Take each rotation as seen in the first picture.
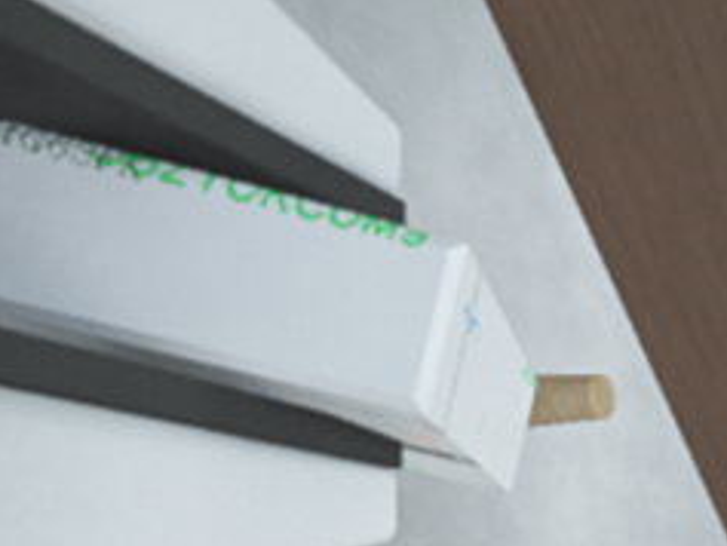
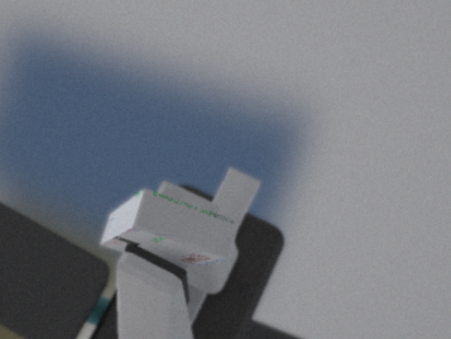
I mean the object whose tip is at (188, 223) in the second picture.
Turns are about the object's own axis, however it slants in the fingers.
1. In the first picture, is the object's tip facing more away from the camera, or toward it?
away
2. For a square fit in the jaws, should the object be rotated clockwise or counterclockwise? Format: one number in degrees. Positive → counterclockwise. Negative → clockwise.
12
